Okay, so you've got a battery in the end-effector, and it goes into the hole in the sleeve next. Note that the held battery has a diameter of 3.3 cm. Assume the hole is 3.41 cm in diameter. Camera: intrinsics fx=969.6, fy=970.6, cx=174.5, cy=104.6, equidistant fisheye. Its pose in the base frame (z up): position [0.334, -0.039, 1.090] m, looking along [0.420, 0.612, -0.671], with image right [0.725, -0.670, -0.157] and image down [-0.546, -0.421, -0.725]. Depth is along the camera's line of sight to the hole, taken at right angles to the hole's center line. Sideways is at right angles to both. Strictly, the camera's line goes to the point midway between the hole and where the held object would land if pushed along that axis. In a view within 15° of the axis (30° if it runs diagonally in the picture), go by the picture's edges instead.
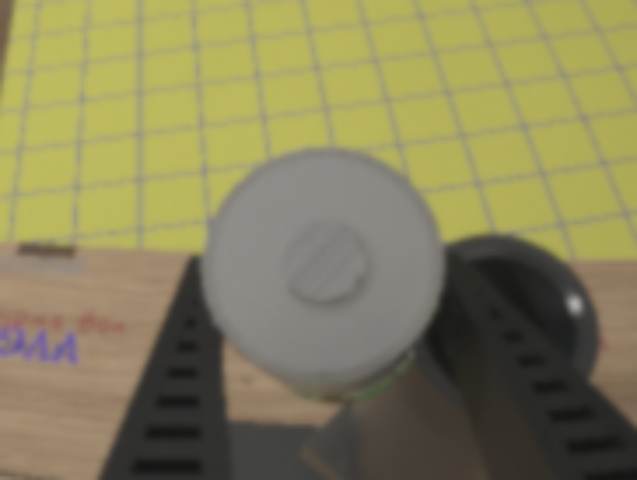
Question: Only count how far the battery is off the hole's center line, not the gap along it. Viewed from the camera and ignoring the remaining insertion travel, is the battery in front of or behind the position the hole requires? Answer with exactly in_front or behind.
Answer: in_front

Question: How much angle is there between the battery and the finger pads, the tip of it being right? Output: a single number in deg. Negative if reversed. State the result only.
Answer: 11

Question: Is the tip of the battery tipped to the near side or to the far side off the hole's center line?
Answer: far side

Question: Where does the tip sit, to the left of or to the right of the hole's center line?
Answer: left

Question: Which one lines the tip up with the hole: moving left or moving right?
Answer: right

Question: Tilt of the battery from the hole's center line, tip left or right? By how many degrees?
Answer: right, 1°

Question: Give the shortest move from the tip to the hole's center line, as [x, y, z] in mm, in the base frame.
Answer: [27.3, -24.1, -5.6]

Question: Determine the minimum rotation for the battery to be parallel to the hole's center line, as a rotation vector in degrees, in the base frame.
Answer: [-4, 19, 5]
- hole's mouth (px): [504, 323]
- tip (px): [337, 320]
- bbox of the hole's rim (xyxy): [426, 253, 579, 399]
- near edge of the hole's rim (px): [473, 390]
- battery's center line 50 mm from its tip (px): [325, 276]
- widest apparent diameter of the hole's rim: 159 px
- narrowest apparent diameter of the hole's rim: 140 px
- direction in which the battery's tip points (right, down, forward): [0.19, 0.34, 0.92]
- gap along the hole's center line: 6.7 mm
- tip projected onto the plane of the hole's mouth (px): [332, 334]
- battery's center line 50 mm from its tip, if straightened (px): [383, 180]
